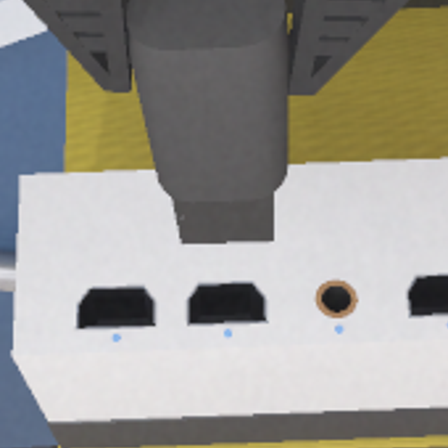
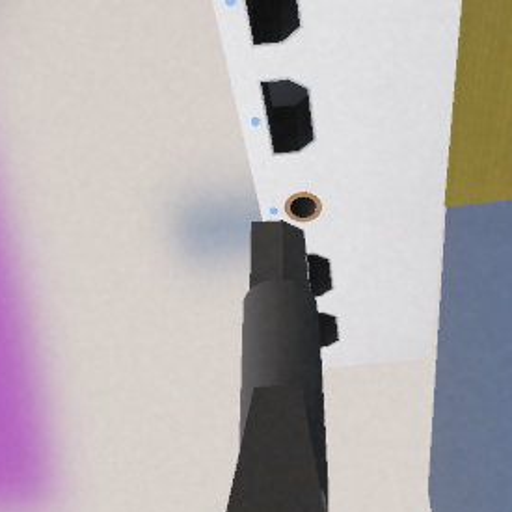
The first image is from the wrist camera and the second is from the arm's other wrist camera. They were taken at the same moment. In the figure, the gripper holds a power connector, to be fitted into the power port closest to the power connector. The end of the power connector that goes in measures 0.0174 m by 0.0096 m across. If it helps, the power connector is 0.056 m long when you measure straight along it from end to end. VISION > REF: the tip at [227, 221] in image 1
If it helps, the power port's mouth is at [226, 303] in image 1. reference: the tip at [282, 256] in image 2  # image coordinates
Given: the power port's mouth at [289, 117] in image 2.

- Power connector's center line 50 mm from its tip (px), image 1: [208, 40]
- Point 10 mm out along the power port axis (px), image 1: [226, 283]
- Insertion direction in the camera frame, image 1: [0.02, 0.37, 0.93]
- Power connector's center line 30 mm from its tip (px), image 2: [284, 378]
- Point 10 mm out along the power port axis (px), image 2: [290, 147]
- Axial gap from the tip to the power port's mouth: 4.2 cm
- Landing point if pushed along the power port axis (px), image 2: [277, 117]
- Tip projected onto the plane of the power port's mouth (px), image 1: [225, 314]

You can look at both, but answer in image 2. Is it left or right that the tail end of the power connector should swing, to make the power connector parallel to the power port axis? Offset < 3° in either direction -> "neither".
neither

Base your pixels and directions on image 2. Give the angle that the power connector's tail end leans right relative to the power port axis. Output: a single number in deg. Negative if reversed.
-0.8

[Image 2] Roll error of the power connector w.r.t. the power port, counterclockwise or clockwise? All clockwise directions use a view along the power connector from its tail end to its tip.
Clockwise

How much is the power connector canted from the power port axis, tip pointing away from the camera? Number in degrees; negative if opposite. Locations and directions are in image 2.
3.6

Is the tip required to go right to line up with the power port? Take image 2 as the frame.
Yes

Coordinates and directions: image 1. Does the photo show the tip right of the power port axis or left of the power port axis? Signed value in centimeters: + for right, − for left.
0.0
